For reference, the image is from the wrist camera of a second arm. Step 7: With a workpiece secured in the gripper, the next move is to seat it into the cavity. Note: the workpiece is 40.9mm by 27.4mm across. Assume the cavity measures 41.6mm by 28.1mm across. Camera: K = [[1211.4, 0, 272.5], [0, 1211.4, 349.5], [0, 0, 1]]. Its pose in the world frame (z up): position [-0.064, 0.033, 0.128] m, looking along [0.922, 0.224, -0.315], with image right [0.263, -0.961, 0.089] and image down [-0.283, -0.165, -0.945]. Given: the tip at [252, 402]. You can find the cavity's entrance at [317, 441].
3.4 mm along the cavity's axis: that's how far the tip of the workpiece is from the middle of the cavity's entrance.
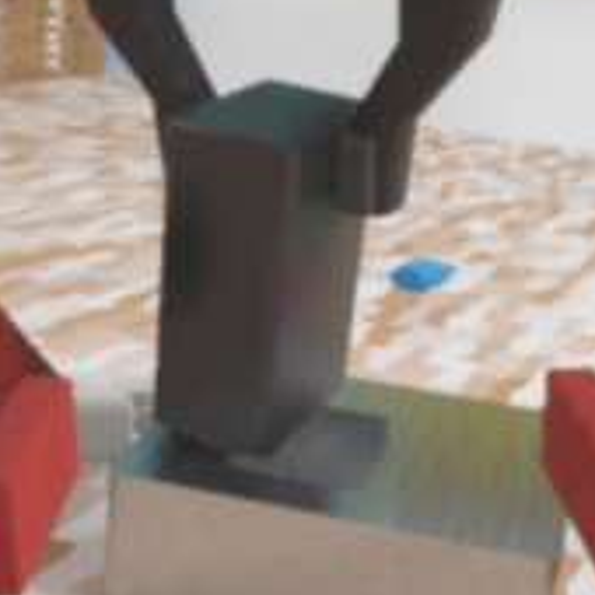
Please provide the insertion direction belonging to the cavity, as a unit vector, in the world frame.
[0.00, 0.00, -1.00]
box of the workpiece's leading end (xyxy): [150, 352, 345, 462]
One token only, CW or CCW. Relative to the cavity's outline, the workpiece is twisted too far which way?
CW
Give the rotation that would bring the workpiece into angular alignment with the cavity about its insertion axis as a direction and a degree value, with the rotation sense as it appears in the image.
anticlockwise 12 deg
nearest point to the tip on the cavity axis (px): [319, 426]
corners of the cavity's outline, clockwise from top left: [278, 397], [400, 419], [364, 493], [222, 466]
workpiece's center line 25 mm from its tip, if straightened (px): [262, 290]
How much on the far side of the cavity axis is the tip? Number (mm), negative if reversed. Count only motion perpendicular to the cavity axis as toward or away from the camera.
10
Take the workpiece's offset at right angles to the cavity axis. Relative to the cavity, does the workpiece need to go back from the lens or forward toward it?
Forward toward the lens, 10 mm.
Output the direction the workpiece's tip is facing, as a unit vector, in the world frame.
[0.14, 0.04, -0.99]
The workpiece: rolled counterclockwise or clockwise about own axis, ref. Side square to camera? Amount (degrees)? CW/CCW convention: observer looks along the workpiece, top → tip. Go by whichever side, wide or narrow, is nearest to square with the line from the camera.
clockwise, 26°
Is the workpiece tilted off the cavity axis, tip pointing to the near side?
no
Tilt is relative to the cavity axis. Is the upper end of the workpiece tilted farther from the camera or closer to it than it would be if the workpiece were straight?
closer
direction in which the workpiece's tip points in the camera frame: [-0.09, 0.89, 0.45]
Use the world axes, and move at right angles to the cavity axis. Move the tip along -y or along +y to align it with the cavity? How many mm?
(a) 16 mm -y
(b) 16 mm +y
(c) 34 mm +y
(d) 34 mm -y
a
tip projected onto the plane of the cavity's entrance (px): [250, 417]
